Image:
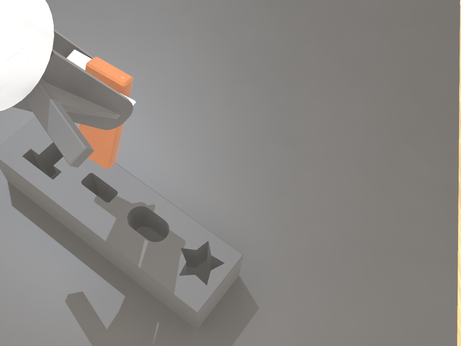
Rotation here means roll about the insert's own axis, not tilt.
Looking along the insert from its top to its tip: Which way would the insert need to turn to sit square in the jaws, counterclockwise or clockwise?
Clockwise
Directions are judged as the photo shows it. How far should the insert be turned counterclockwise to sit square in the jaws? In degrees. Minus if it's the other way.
-25
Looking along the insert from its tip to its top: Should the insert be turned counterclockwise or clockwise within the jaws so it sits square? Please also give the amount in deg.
25° counterclockwise
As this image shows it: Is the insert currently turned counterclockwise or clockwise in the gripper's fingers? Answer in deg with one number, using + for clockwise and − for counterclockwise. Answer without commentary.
-25
